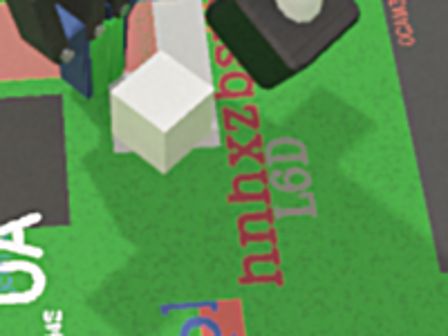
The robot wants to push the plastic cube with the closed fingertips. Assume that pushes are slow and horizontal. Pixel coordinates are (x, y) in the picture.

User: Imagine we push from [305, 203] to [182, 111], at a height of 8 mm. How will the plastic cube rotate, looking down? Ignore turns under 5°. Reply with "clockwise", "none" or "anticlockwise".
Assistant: anticlockwise
